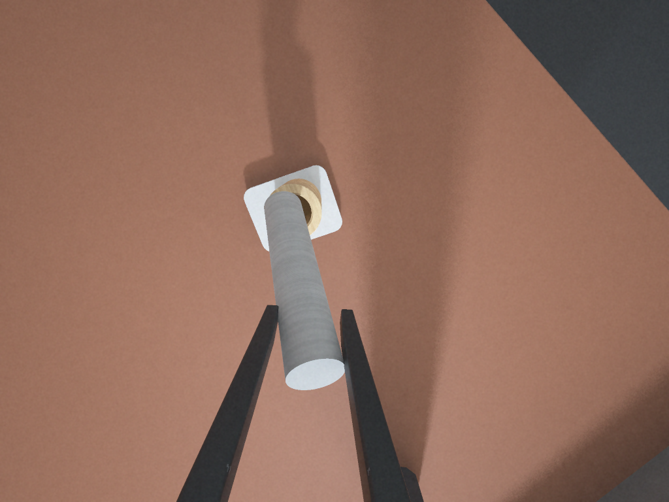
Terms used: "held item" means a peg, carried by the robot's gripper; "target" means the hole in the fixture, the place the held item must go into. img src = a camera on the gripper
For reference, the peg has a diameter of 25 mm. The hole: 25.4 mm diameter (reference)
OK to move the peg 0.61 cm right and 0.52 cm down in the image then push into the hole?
Not yet. Tilt the peg's back end 11° left and 27° up in the image, pivoting on its tip. Then make that move, and push it straight in.
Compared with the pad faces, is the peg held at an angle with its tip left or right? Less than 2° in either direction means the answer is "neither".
left
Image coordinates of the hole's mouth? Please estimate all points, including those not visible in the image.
(293, 212)
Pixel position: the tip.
(282, 207)
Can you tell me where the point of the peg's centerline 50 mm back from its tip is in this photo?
(293, 258)
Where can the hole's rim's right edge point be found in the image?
(311, 212)
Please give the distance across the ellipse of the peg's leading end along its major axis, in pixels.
37 px
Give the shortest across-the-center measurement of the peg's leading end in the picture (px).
31 px
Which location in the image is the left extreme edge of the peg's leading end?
(264, 209)
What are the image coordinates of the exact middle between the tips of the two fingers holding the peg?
(309, 314)
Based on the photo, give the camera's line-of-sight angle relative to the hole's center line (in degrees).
10°
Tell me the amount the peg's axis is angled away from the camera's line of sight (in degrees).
35°
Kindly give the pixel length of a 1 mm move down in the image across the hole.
1.4
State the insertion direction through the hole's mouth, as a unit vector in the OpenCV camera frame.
[-0.04, -0.27, 0.96]
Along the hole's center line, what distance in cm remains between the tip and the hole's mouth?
Can't tell exactly when looking along the axis: about 0.00 to 1.70 cm. A side view would settle it.
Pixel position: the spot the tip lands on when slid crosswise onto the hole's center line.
(292, 214)
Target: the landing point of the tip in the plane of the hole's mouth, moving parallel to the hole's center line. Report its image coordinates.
(284, 205)
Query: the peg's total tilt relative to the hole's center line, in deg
29°
